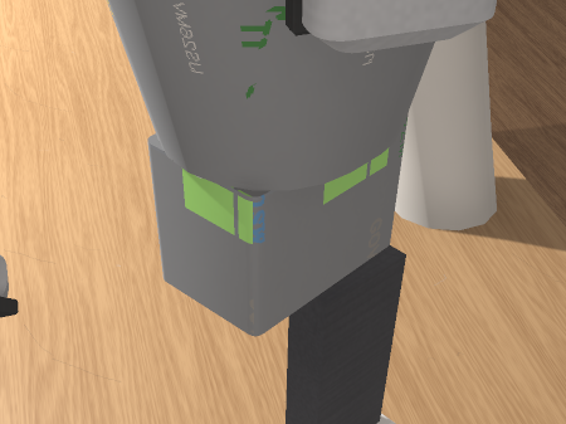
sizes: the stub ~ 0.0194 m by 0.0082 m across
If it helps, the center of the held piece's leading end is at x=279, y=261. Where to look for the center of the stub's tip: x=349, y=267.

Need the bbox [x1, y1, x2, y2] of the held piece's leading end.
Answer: [159, 195, 393, 340]
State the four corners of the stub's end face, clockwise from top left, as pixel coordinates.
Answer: x=289, y=280, x=369, y=233, x=406, y=254, x=326, y=304
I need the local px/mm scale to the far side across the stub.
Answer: 3.7
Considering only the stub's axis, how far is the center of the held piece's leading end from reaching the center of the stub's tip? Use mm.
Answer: 9.1 mm
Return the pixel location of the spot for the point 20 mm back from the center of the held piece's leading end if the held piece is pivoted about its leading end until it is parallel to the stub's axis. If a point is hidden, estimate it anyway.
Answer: x=282, y=132
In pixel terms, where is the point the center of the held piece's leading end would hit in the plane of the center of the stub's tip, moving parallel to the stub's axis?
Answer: x=278, y=309
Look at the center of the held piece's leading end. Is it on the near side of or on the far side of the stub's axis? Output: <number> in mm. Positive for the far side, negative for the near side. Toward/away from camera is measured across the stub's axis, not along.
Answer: -11.6
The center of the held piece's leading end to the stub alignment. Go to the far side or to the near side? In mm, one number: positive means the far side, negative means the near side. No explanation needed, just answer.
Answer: 11.6
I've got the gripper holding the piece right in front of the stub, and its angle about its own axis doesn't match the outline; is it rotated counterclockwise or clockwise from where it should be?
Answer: It's rotated 4° counterclockwise from where it should be.
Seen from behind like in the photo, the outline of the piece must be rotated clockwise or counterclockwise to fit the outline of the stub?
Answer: clockwise
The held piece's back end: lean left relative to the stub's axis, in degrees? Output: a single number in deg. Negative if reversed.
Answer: 0
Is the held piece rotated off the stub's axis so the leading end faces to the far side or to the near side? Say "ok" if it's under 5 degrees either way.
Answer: ok
